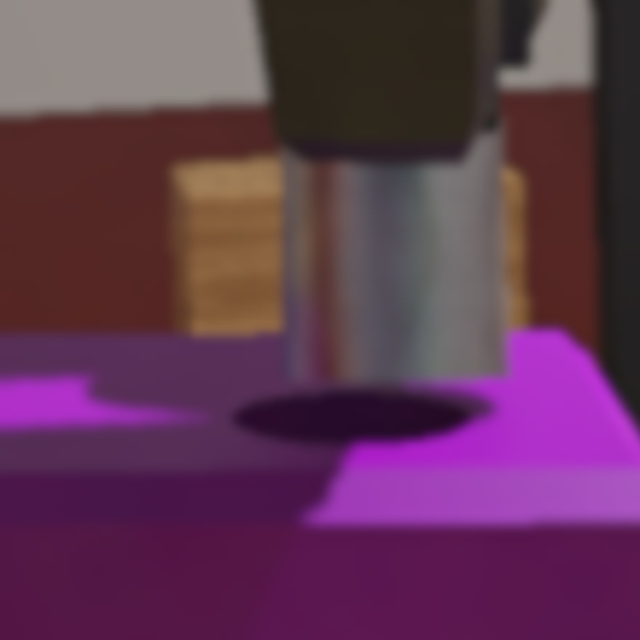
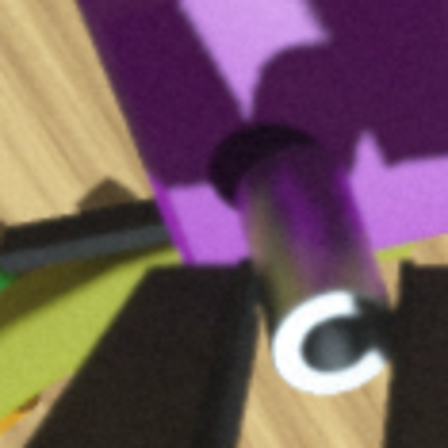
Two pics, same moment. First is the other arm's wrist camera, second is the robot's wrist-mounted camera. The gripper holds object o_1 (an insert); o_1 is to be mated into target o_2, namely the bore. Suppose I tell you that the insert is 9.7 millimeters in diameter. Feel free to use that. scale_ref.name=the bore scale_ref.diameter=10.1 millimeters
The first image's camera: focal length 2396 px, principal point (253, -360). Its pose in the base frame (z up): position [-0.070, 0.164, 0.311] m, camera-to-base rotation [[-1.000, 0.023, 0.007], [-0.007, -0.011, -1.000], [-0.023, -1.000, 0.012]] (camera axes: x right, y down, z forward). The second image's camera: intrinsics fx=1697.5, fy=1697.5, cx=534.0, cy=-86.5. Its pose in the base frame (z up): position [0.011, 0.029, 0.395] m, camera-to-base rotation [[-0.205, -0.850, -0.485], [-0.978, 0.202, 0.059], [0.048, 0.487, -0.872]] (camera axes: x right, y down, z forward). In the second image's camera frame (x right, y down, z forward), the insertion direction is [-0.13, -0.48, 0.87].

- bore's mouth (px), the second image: (268, 171)
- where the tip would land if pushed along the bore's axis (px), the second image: (293, 184)
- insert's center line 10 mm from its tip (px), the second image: (314, 266)

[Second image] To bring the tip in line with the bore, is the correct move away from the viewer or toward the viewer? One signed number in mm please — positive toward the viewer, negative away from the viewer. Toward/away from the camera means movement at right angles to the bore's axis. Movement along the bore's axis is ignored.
1.5

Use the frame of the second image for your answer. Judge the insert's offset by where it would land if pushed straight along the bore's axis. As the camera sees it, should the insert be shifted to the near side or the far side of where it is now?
the near side
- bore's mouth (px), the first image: (351, 417)

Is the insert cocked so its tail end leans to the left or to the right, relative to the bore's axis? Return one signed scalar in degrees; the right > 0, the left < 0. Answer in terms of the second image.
9

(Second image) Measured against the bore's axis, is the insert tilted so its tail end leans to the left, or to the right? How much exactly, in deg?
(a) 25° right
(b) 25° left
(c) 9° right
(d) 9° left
c
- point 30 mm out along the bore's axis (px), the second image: (265, 437)
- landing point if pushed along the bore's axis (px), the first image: (397, 407)

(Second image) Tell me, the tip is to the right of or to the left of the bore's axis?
right

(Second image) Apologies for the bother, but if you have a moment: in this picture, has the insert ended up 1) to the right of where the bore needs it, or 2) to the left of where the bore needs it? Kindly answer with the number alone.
1
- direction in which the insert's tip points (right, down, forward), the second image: [-0.28, -0.43, 0.85]
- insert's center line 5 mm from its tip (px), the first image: (394, 255)
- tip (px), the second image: (293, 194)
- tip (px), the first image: (396, 376)
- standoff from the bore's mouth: 1.3 mm

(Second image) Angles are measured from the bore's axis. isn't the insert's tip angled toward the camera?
no

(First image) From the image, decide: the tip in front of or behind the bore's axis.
behind

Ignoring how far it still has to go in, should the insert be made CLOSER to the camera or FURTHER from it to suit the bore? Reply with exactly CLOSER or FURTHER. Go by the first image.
CLOSER

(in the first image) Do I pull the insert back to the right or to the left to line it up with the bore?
left

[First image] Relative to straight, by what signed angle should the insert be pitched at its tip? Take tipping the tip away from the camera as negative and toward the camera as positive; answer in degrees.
-9°

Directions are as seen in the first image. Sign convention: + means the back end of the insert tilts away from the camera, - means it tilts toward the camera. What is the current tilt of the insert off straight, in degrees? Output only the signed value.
+9
